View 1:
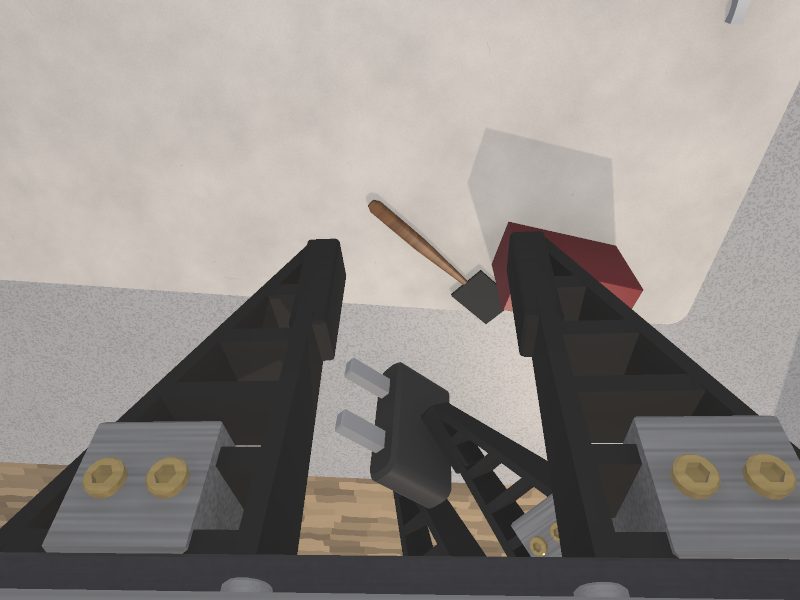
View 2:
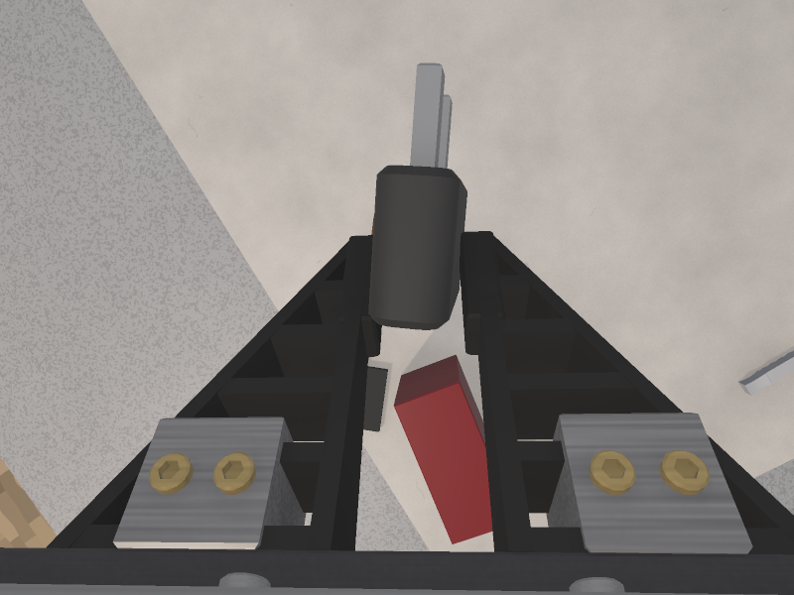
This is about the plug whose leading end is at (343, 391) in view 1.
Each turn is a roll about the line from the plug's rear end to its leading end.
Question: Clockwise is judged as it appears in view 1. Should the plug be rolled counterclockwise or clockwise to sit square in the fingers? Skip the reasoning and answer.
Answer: Counterclockwise
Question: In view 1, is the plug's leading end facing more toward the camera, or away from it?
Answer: Toward
